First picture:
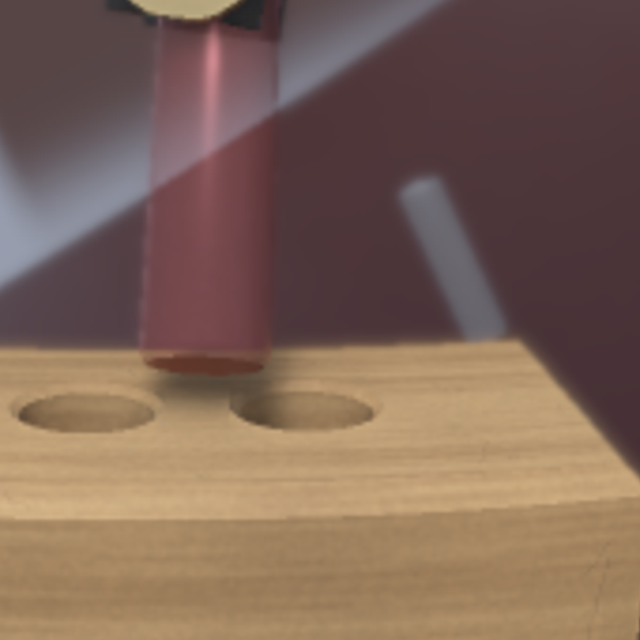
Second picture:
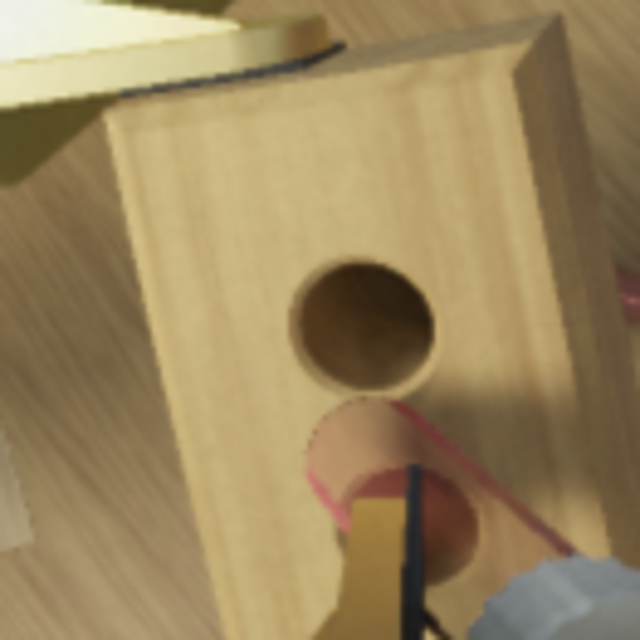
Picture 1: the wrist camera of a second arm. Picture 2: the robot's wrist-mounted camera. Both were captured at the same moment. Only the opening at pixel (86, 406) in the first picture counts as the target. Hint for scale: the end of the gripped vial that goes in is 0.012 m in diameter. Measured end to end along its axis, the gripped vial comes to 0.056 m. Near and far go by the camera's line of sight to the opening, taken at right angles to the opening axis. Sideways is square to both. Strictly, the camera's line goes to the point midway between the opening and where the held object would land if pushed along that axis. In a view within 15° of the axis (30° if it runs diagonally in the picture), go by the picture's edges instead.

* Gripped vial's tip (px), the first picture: [204, 366]
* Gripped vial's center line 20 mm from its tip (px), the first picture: [213, 159]
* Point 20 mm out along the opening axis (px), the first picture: [84, 197]
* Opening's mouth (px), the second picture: [364, 329]
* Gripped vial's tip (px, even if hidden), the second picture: [367, 455]
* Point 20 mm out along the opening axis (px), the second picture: [313, 395]
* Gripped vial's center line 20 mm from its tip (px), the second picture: [437, 527]
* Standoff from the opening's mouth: 4.4 mm
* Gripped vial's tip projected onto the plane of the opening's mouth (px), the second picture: [377, 440]
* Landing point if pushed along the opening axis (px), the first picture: [203, 410]

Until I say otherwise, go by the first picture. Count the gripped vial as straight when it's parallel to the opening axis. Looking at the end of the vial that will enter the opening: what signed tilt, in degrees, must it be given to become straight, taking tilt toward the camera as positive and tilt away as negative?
-27°

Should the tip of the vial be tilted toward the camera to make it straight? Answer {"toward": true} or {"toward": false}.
{"toward": false}

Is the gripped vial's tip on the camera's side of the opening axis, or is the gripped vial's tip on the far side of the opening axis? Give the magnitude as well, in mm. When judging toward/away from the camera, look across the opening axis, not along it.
1.1 mm to the camera's side

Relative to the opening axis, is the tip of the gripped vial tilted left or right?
Left

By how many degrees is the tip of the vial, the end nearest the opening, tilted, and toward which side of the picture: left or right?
3° to the left

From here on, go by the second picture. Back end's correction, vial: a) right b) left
b

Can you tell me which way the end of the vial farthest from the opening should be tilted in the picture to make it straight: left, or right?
Left

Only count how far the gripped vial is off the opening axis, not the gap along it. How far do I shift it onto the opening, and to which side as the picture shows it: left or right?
6.6 mm to the left
